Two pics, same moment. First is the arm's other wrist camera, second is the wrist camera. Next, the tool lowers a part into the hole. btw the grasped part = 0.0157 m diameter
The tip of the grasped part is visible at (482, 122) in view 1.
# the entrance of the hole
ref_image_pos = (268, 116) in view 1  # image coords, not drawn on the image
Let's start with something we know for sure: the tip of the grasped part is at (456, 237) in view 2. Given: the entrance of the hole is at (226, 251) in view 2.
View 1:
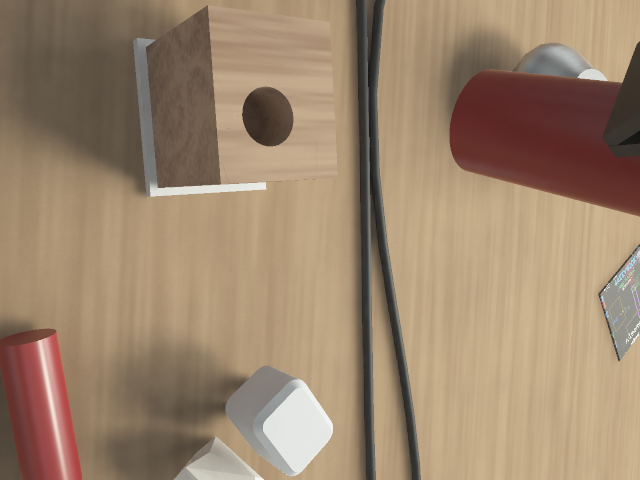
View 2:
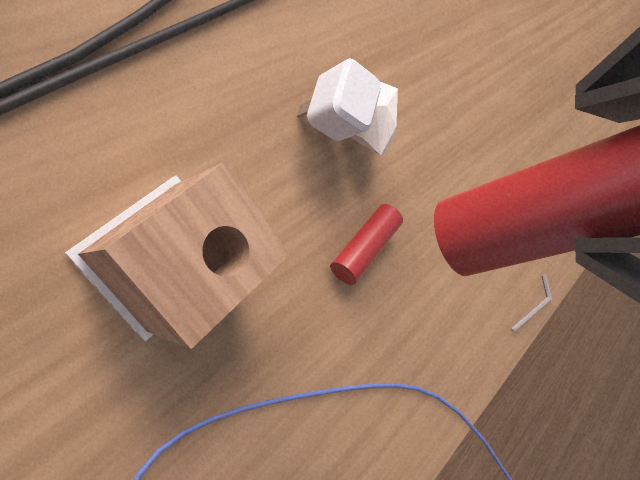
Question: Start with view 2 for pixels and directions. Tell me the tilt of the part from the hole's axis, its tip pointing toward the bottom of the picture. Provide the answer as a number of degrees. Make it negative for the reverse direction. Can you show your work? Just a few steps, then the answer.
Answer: Tip at (456, 237)
30 mm back along its center line: (633, 183)
If it were straight, that would be at (630, 225)
The difference has a component of 42.9 px toward the top of the picture
At about 6.81 px/mm, that's 42.9 / 6.81 = 6.3 mm
Its rear end leans asin(6.3 / 30) = 12° that way, so its tip points toward the bottom of the picture
=> 12
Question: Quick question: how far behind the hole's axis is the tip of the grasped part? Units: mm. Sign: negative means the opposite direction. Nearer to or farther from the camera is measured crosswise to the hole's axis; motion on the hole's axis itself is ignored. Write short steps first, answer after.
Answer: View 2: tip at (456, 237), hole at (226, 251)
View 1: tip at (482, 122), hole at (268, 116)
Let g be the gap along the axis, d the offset away from view 2's camera, and s the offset downward in view 2
s ≈ 0.5 mm
In view 2 it looks 44.2 mm out along the axis: 0.41 g + 0.91 d = 44.2
In view 1 it looks 31.8 mm out along the axis: 0.52 g - 0.63 d - 0.58 s = 31.8
Solving: g = 78.0 mm, d = 13.4 mm
=> 13.4
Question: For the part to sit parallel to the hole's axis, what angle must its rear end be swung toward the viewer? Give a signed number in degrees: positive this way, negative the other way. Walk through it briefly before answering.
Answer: If it were straight, the part would be seen about 53° from end-on
It's seen about 63° from end-on
Its rear end leans 63 - 53 = 10° away from the viewer, so its tip points toward the viewer
=> 10
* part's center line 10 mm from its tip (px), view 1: (540, 132)
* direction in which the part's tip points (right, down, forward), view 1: [-0.63, -0.30, 0.72]
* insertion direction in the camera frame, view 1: [-0.58, -0.05, 0.82]
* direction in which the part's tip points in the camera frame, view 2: [-0.69, 0.26, 0.68]
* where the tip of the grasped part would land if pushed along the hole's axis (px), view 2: (263, 250)
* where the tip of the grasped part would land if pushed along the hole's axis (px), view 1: (245, 156)
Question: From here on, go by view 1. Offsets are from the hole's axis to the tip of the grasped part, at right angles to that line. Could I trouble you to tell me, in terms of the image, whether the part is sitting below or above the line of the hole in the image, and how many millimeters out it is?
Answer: Below, 9.0 mm
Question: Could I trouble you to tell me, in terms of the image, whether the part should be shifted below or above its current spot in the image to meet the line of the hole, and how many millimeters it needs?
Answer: Above, 9.0 mm
